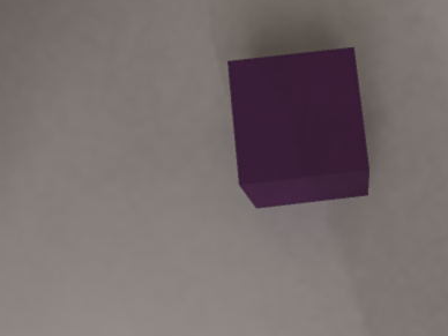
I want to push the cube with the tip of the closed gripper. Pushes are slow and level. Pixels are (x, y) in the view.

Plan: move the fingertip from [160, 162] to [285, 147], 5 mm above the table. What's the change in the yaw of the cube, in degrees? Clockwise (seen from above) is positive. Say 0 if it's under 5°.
0
